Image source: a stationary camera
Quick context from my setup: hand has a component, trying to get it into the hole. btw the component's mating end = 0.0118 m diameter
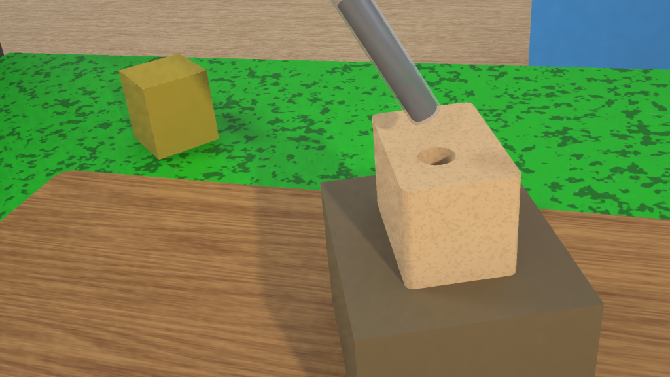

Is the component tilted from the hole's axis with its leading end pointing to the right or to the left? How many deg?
Right, 29°
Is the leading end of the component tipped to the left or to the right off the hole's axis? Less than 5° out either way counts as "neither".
Right
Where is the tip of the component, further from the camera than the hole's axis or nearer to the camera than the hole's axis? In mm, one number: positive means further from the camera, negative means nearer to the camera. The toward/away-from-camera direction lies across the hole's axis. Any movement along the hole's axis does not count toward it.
2.5
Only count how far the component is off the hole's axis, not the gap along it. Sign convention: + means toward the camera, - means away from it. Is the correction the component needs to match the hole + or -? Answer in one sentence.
The correction is +.
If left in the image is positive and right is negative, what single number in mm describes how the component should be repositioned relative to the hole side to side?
-3.2 mm
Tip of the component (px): [426, 115]
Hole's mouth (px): [436, 155]
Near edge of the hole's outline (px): [436, 165]
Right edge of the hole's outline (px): [455, 155]
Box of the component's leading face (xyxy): [413, 106, 440, 125]
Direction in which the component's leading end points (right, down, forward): [0.55, 0.74, 0.39]
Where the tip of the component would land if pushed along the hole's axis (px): [427, 152]
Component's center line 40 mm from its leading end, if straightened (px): [424, 2]
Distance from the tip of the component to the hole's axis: 4.0 mm
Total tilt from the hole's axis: 29°
